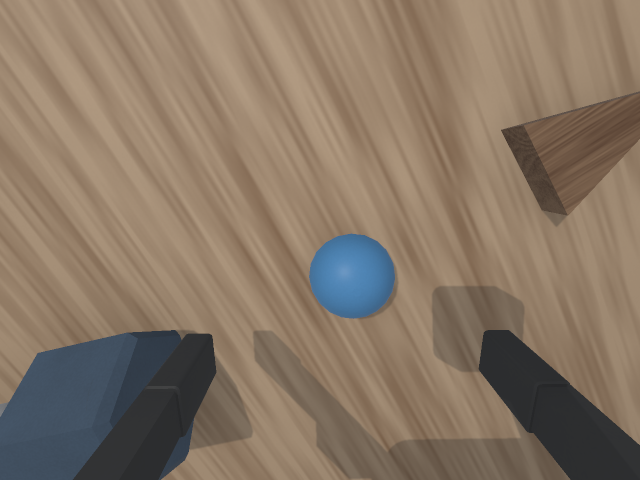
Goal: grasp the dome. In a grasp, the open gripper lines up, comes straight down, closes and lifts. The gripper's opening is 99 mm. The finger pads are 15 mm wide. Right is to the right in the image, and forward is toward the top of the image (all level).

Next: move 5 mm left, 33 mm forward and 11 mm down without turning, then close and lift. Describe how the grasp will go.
The fingers miss it, and close on air.

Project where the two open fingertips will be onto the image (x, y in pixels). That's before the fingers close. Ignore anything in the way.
(202, 261) and (462, 258)

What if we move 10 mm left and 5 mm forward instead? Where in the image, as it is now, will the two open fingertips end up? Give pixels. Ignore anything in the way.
(186, 341) and (454, 338)
